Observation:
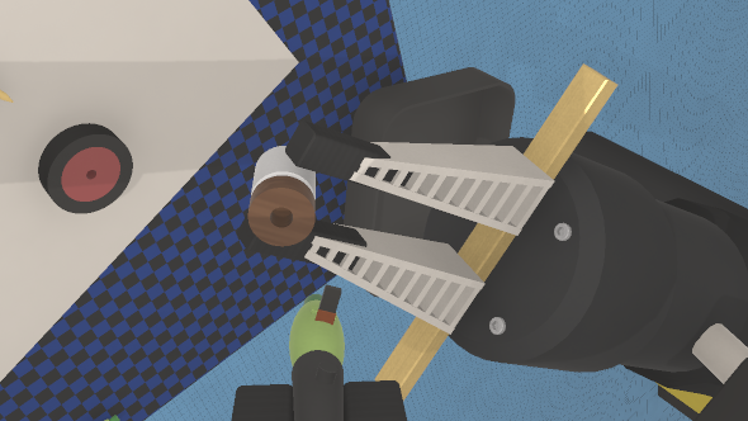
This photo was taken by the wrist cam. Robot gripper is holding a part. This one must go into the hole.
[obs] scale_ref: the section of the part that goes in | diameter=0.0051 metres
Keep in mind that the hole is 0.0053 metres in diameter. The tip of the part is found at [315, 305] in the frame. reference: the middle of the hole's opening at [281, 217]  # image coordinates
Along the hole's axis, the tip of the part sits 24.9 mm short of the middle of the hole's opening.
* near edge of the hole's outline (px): [281, 207]
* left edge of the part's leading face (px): [303, 304]
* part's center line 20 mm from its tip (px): [317, 351]
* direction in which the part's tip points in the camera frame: [-0.03, -0.18, 0.98]
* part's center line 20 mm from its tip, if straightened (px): [315, 372]
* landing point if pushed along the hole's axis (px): [316, 239]

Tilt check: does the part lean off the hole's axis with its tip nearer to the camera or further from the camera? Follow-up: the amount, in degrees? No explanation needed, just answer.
12.1° further

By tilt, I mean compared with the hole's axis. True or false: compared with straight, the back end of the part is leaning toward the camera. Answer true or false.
true

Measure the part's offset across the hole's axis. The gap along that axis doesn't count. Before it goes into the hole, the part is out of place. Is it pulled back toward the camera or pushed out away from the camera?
Pushed out

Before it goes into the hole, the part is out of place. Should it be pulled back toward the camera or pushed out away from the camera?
Pulled back

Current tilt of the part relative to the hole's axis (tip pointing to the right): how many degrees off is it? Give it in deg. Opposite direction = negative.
-0.3
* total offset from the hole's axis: 10 mm
